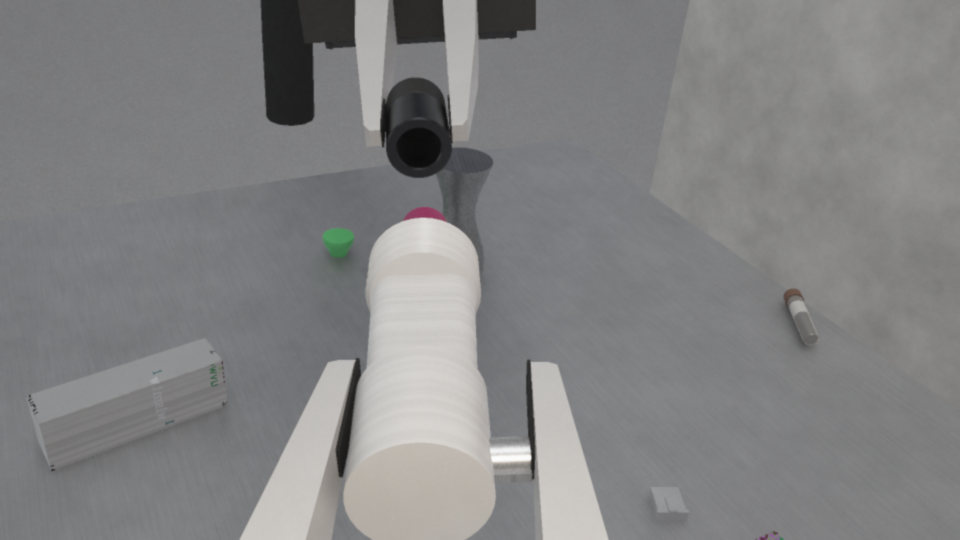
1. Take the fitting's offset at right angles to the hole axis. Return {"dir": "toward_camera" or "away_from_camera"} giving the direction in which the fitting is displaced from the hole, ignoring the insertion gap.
{"dir": "away_from_camera"}

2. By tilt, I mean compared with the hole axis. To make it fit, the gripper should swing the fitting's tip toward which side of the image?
Left

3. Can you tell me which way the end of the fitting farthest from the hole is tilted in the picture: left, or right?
Left

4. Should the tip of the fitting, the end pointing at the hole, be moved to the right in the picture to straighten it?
No
